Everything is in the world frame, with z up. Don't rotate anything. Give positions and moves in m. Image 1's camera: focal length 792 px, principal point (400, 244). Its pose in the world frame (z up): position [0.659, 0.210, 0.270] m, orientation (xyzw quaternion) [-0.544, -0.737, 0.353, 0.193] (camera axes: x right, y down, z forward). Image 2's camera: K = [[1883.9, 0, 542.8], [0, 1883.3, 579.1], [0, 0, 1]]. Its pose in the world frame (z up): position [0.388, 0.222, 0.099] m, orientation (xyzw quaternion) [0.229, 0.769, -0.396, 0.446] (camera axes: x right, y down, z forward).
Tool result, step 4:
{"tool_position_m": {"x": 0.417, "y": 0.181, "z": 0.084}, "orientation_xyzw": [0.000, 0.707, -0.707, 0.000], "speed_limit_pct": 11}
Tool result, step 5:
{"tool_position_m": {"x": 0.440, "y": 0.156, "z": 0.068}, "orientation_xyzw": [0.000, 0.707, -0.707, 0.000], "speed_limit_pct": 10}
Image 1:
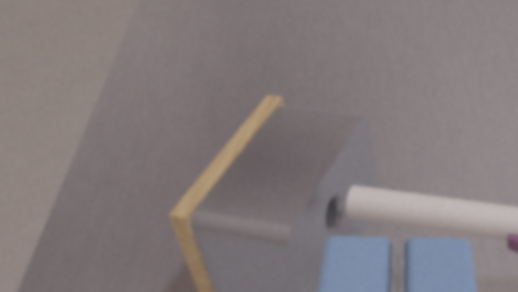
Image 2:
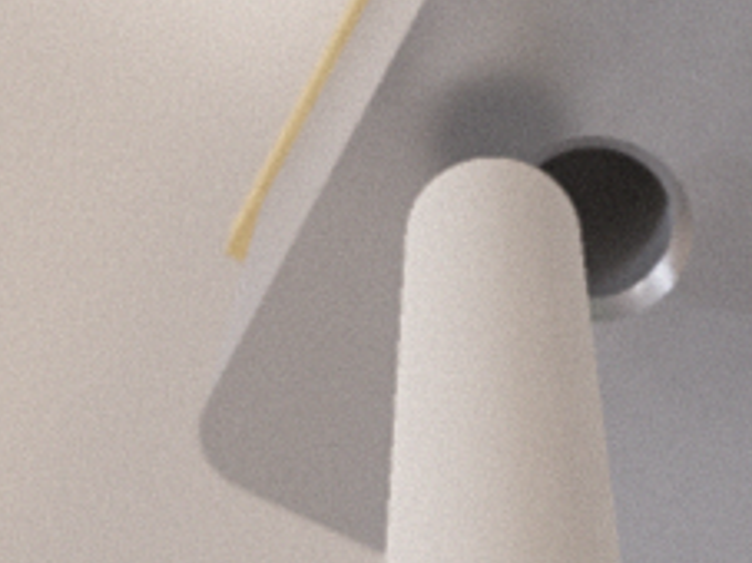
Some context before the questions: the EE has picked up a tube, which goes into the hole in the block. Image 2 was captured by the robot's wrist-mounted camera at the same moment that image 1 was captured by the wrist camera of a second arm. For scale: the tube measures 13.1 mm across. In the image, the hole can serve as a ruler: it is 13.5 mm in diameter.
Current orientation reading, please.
[0.000, 0.707, -0.707, 0.000]

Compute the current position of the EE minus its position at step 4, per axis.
{"x": 0.023, "y": -0.025, "z": -0.016}

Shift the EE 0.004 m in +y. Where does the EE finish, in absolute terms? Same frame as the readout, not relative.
{"x": 0.440, "y": 0.160, "z": 0.068}
